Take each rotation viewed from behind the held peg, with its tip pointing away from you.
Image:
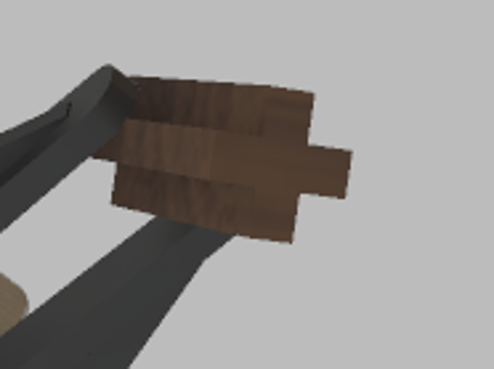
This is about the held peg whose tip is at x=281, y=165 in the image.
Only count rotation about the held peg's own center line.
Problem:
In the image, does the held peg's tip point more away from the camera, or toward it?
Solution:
Toward

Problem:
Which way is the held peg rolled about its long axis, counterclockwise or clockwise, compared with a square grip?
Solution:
Clockwise

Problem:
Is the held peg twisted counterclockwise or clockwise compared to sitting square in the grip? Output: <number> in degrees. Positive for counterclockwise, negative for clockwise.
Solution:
-27
